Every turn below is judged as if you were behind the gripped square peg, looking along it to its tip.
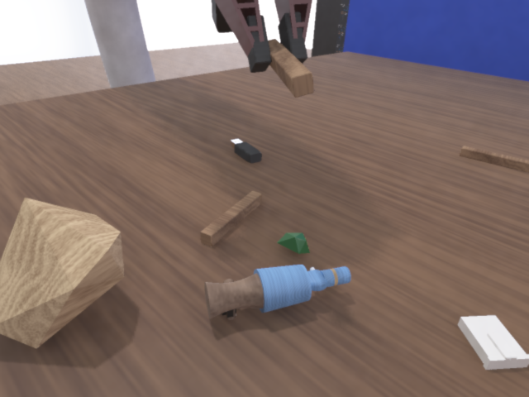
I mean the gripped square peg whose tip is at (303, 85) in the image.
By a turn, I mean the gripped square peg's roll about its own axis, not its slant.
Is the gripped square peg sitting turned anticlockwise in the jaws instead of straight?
no
